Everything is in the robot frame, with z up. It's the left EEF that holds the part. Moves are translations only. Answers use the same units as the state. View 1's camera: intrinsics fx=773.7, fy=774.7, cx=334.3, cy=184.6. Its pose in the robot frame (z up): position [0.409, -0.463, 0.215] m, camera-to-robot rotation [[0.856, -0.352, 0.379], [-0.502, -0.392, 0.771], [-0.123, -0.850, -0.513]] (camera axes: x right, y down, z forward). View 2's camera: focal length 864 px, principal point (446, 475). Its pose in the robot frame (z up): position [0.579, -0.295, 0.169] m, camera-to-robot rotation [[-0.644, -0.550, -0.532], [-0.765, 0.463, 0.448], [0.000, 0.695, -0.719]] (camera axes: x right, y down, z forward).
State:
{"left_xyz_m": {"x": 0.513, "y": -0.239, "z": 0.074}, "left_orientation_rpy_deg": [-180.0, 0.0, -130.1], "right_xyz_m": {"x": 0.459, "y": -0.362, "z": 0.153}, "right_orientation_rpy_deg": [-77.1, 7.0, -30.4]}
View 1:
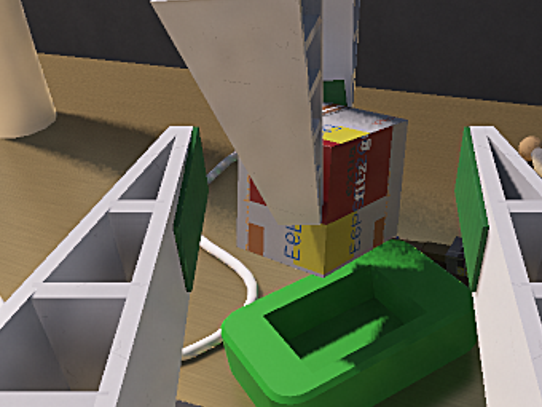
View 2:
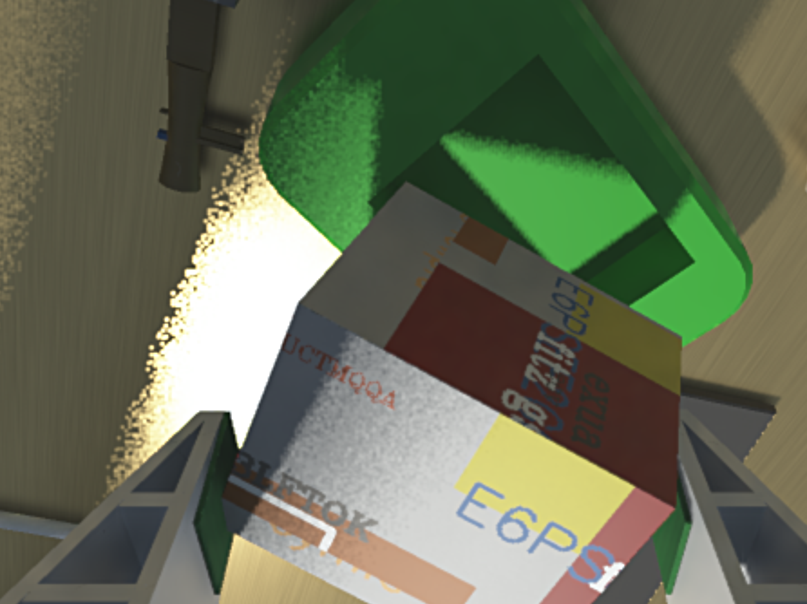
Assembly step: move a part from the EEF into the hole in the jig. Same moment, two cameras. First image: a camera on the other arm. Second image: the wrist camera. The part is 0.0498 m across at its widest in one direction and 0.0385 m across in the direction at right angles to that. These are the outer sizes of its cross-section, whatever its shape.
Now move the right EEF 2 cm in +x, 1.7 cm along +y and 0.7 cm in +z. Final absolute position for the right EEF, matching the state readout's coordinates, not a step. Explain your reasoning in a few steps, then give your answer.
Now at {"x": 0.459, "y": -0.362, "z": 0.153}
Move by {"x": 0.020, "y": 0.017, "z": 0.007}
x: 0.459 + 0.020 = 0.479
y: -0.362 + 0.017 = -0.345
z: 0.153 + 0.007 = 0.160
Final answer: {"x": 0.479, "y": -0.345, "z": 0.160}

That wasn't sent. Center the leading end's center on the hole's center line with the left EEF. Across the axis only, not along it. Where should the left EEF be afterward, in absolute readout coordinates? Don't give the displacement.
{"x": 0.513, "y": -0.251, "z": 0.074}
